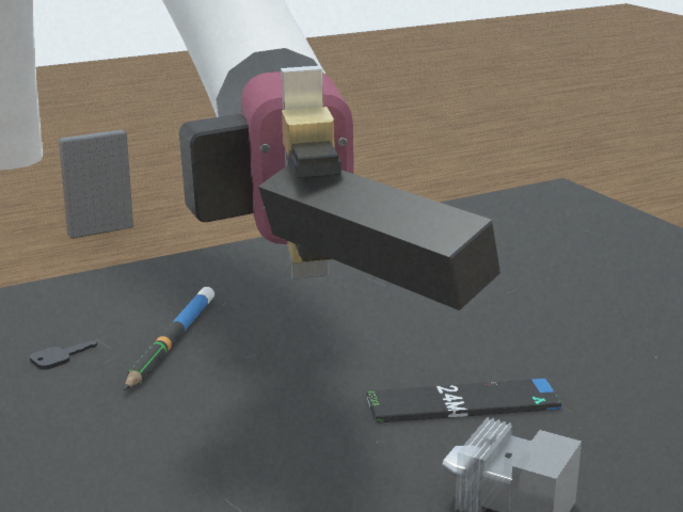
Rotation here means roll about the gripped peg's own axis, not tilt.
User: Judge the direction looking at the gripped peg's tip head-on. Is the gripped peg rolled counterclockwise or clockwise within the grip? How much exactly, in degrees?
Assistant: Counterclockwise, 15°
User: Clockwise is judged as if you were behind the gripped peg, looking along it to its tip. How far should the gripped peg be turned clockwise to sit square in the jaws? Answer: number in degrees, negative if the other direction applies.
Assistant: -15
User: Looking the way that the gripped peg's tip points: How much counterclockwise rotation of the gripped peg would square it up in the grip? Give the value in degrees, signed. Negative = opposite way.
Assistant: 15
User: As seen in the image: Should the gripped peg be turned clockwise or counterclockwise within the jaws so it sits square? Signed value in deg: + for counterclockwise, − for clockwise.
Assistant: -15
